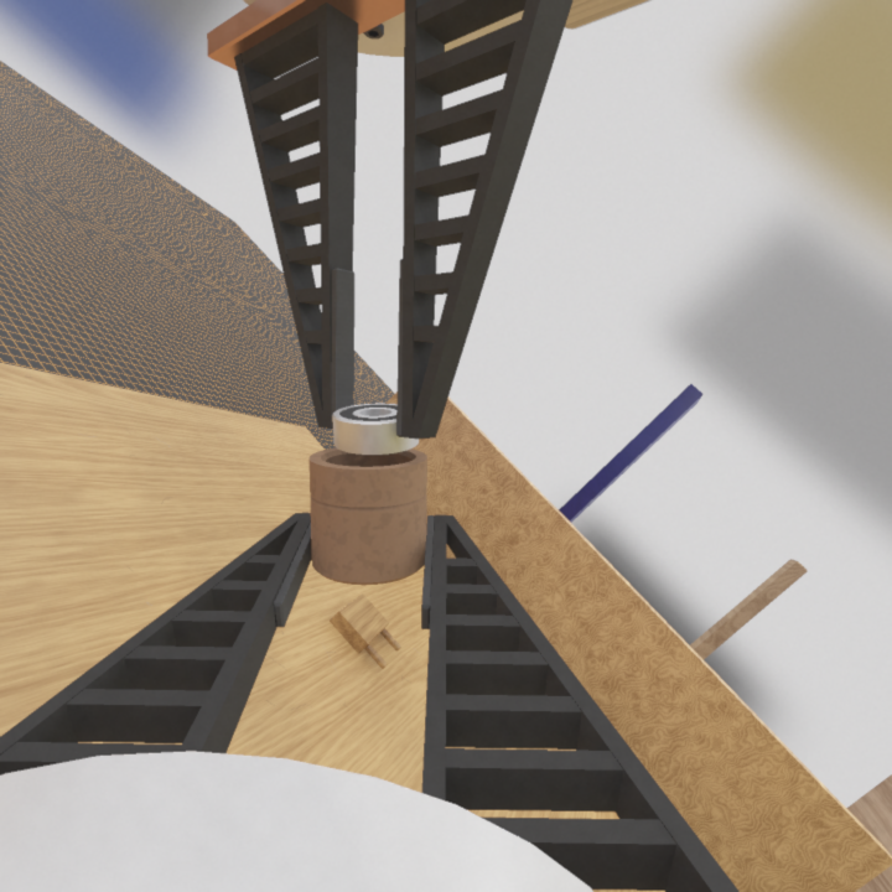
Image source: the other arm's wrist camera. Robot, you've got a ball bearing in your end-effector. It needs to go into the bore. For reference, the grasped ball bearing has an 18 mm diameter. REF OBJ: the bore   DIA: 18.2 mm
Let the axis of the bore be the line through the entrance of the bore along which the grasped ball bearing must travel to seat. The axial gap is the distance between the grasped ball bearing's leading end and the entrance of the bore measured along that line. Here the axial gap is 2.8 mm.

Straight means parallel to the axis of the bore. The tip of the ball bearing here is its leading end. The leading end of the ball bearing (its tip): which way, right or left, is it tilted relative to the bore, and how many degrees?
Right, 2°
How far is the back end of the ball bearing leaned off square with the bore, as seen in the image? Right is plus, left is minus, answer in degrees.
-2°
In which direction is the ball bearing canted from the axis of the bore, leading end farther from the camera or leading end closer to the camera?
Farther
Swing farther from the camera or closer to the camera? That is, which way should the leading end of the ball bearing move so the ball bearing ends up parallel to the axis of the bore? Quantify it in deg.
6° closer
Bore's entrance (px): x=368, y=456
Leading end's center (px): x=376, y=442
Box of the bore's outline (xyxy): [325, 448, 411, 465]
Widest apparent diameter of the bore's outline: 86 px
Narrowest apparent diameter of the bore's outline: 18 px
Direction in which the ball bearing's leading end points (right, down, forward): [0.00, 0.96, 0.29]
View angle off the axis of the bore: 78°
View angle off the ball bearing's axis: 74°
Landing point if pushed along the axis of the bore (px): x=376, y=454
